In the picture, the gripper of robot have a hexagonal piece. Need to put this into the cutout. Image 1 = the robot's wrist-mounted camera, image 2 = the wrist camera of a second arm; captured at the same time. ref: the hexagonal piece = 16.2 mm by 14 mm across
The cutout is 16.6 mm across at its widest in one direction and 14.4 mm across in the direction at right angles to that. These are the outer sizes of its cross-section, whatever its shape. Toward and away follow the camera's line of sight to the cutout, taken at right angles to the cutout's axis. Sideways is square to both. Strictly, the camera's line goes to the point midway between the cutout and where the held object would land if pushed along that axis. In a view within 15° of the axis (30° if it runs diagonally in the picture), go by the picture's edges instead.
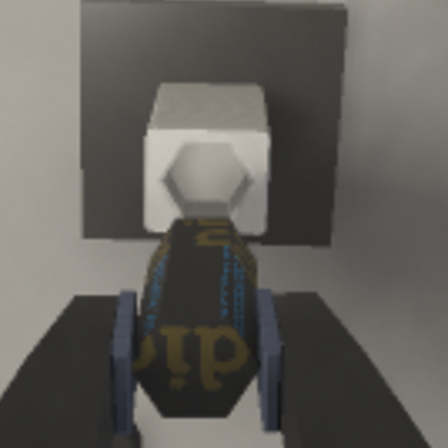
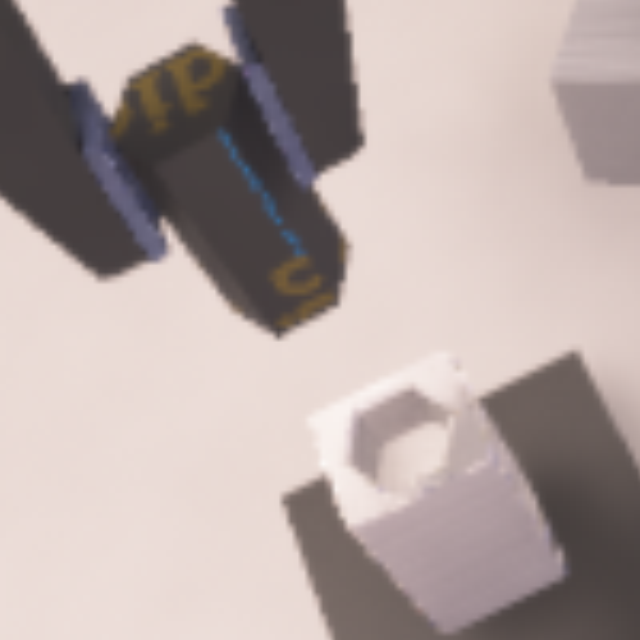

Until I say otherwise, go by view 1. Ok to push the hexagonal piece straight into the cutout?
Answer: Not yet. Twist the hexagonal piece 2 deg clockwise, as seen from its rear end. Then slide it straight in.
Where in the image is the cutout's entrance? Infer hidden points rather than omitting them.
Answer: [206, 183]
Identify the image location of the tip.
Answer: [202, 260]
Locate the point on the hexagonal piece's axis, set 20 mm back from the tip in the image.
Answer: [197, 320]
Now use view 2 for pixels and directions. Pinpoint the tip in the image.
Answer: [291, 278]
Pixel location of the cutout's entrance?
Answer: [398, 436]
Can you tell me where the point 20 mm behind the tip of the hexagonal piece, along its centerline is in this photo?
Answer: [222, 176]
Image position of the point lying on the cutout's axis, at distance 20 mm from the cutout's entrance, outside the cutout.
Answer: [345, 359]
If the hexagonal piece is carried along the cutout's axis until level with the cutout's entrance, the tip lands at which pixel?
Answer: [398, 435]
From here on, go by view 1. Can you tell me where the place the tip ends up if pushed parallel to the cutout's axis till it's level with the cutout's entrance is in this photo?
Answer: [207, 182]
